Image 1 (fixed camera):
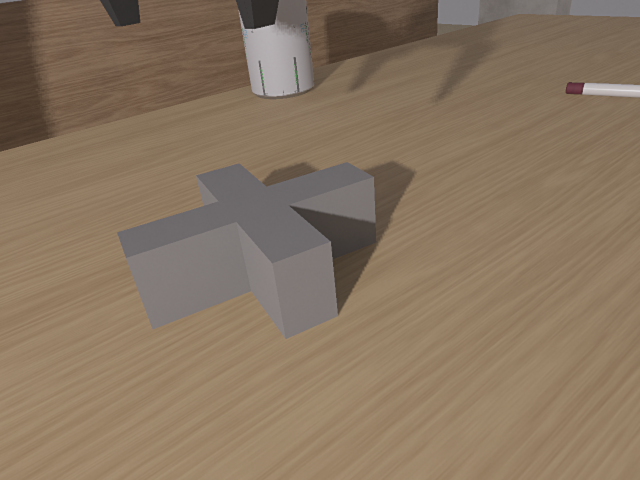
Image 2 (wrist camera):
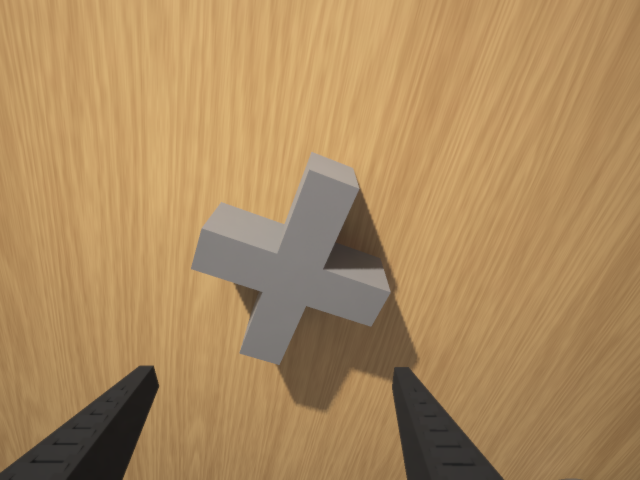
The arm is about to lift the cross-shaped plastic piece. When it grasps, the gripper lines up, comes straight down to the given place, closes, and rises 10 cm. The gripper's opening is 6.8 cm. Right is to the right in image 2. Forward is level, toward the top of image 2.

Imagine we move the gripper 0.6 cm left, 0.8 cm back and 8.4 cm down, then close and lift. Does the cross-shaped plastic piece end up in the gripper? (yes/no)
no
